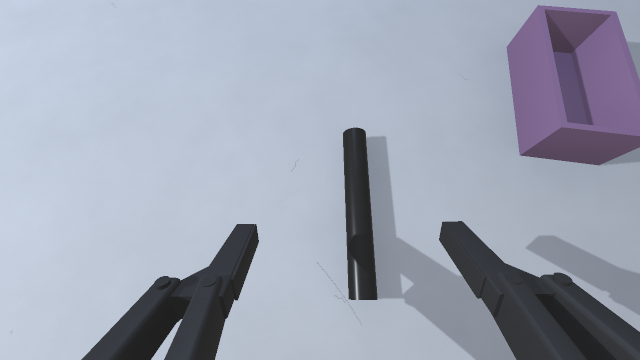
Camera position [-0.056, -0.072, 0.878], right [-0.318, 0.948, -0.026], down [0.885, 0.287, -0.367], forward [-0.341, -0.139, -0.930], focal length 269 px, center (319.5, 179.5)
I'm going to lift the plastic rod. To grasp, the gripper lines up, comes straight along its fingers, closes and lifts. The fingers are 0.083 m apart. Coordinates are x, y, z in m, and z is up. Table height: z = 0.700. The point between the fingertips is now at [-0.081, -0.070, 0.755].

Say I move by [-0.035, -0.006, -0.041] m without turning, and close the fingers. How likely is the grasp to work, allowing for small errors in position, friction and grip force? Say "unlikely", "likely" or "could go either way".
could go either way

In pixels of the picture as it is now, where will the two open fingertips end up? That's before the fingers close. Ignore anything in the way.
[285, 190] and [414, 188]

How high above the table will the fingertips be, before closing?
0.014 m
